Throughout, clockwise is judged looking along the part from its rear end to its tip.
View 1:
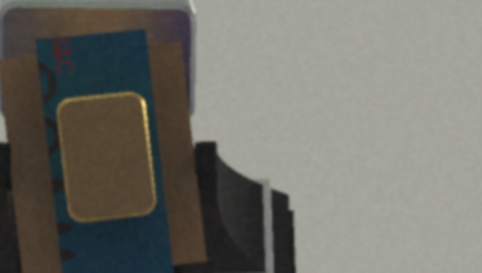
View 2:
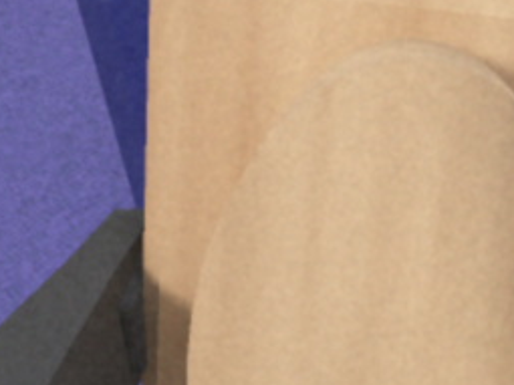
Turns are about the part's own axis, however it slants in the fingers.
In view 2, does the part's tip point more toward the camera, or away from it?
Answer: away

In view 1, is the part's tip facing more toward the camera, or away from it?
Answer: toward

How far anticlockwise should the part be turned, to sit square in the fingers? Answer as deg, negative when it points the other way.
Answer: 6
